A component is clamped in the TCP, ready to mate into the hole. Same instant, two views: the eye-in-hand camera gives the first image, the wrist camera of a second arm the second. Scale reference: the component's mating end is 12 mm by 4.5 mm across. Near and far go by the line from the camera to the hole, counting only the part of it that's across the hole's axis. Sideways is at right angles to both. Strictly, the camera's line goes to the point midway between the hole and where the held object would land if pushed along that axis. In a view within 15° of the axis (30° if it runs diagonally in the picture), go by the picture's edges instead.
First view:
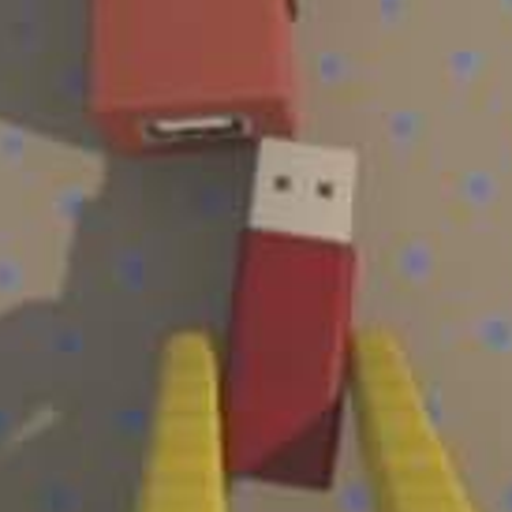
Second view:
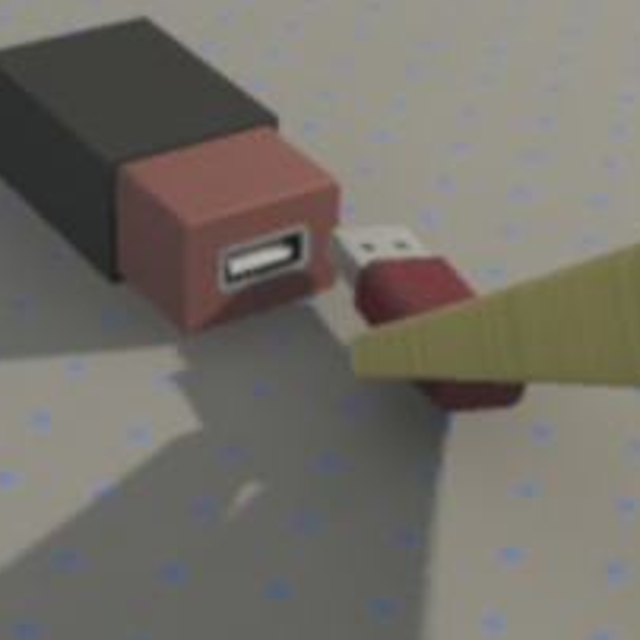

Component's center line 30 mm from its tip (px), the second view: [456, 350]
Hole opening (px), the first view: [194, 128]
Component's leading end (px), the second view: [365, 240]

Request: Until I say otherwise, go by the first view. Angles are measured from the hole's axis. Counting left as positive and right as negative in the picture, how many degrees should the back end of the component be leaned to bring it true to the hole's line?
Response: -10°

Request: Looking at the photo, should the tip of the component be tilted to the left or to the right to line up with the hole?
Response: To the left.

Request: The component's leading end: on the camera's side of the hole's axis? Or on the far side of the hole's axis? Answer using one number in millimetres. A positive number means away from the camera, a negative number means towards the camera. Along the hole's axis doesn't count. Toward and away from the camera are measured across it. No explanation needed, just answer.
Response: -2

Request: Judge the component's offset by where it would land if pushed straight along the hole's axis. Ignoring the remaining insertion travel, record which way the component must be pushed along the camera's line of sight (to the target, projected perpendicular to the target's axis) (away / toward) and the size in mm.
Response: Away, 2 mm

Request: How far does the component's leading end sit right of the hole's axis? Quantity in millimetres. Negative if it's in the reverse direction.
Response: 14

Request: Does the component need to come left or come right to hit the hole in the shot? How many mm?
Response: Left, 14 mm
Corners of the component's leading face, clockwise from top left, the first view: [260, 135], [356, 149], [351, 160], [258, 146]
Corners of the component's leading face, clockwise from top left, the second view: [329, 227], [405, 225], [399, 252], [323, 255]
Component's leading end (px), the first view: [306, 148]
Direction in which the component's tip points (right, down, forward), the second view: [-0.47, -0.43, 0.77]
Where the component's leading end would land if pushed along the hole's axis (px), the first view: [304, 119]
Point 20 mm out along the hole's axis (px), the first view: [198, 284]
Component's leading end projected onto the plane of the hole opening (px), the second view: [350, 228]

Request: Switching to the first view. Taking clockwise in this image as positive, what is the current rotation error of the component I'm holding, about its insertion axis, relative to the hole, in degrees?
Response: +10°

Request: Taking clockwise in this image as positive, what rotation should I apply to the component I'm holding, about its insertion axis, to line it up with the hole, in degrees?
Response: -10°
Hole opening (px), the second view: [264, 257]

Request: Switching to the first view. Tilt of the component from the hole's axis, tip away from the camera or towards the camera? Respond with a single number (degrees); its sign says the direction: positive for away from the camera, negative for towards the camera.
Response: -1

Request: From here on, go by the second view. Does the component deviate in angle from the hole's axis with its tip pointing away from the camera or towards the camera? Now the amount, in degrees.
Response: Away, 6°

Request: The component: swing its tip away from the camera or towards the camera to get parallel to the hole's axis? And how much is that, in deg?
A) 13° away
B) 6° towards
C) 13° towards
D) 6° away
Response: B

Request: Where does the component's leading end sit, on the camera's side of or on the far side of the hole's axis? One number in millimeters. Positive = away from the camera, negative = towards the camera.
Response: 9

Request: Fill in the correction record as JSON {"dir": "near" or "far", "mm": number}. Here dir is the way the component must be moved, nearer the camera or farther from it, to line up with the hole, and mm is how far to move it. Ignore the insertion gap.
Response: {"dir": "near", "mm": 9}
